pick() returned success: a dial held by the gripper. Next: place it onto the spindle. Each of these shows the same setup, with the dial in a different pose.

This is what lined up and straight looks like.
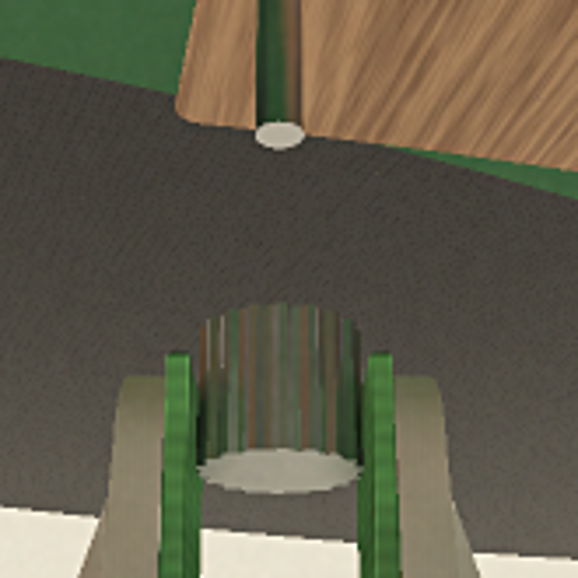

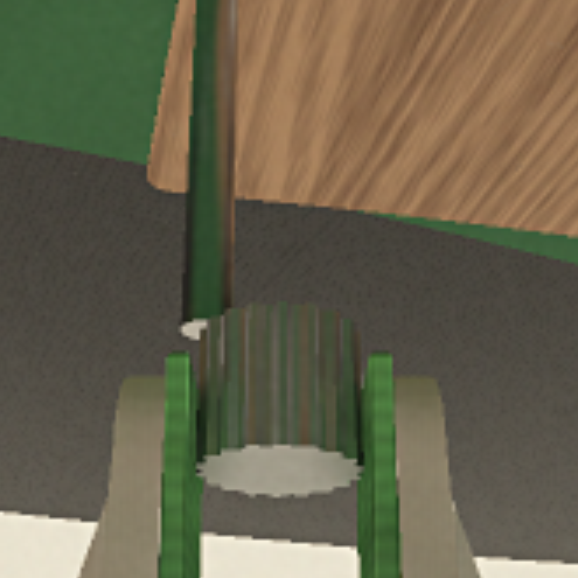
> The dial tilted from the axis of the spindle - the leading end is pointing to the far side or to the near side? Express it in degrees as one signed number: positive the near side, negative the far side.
-2
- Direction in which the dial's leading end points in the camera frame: [0.01, -0.92, 0.39]
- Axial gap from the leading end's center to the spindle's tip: 2.1 mm

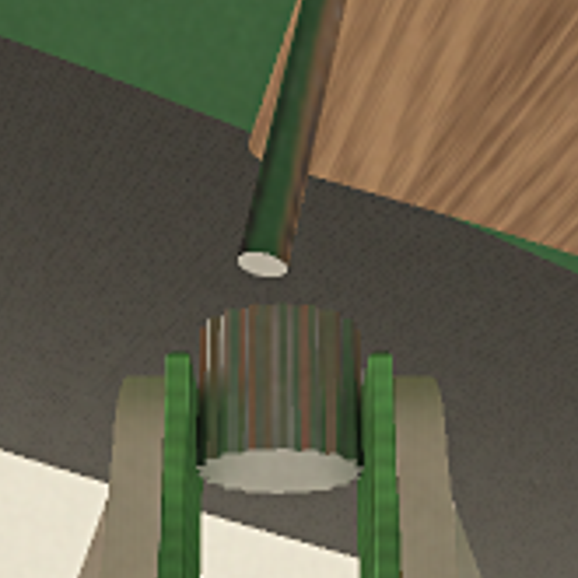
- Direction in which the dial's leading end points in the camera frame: [0.00, -0.94, 0.35]
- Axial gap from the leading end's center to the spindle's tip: 8.0 mm

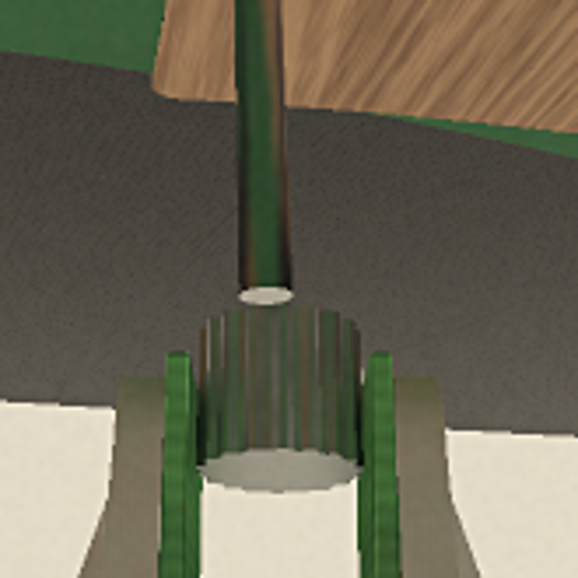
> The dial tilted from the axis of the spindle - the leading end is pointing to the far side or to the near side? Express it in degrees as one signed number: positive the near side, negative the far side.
-7
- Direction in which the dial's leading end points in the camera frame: [0.00, -0.94, 0.35]
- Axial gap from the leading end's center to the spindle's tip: 3.7 mm
